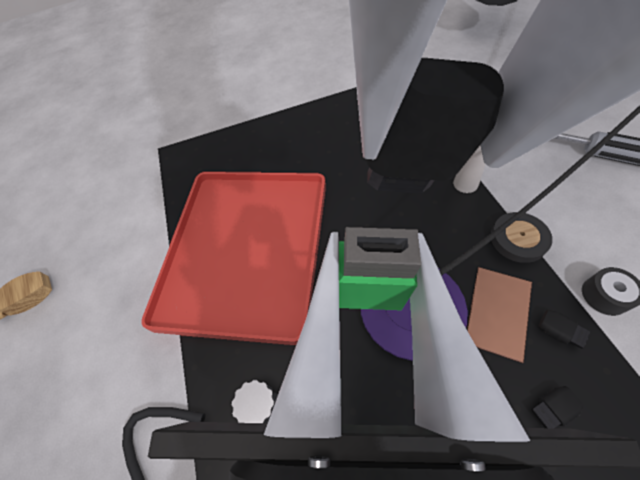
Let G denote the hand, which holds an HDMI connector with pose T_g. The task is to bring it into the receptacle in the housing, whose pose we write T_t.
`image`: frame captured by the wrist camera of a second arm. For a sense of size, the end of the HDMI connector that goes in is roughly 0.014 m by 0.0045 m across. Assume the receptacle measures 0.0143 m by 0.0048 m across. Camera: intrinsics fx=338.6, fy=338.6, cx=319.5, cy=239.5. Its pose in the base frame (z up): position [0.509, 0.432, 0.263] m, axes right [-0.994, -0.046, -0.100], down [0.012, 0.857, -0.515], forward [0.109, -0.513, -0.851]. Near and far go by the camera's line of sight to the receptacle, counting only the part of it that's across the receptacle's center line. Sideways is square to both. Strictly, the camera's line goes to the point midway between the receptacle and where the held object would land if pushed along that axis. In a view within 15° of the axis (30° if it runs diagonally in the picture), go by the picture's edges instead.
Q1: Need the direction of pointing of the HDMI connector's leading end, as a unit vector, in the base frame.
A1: [0.18, -0.14, -0.97]
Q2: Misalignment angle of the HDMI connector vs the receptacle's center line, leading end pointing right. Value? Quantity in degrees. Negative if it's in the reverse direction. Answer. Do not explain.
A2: -7
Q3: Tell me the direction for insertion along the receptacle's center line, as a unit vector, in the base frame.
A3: [0.09, -0.03, -1.00]
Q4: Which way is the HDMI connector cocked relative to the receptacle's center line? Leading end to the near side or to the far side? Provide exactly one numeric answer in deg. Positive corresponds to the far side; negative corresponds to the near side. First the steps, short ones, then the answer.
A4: If it were straight, the HDMI connector would be seen about 40° from end-on
It's seen about 36° from end-on
Its tail end leans 40 - 36 = 4° to the near side, so its leading end points to the far side
Answer: 4
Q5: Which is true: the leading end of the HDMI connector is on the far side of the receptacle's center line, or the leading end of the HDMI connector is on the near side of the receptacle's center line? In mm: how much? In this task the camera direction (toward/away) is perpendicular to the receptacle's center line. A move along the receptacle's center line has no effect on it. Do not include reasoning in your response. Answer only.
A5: far side, 2.3 mm
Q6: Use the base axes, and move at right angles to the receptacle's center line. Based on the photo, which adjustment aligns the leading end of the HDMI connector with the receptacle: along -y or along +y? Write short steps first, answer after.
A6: Move right ≈ 0.8 mm, along [-0.95, 0.30, -0.10]
Move to the far side ≈ -2.3 mm, along [-0.30, -0.95, 0.00]
y: 0.8 × 0.3 + -2.3 × -0.95 = 2.4 mm
Answer: +y
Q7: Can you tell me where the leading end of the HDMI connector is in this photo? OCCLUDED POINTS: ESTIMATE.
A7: [398, 183]
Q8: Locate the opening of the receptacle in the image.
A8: [382, 244]
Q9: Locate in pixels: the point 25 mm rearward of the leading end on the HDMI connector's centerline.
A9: [445, 96]
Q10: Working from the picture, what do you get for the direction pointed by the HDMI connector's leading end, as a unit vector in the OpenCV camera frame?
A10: [-0.08, 0.39, 0.92]
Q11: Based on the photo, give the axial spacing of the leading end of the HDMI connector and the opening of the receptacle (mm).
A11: 23.8 mm
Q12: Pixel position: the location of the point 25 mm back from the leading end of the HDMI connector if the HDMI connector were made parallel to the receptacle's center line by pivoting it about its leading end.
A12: [429, 83]
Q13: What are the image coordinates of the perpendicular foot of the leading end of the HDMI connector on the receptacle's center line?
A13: [399, 192]
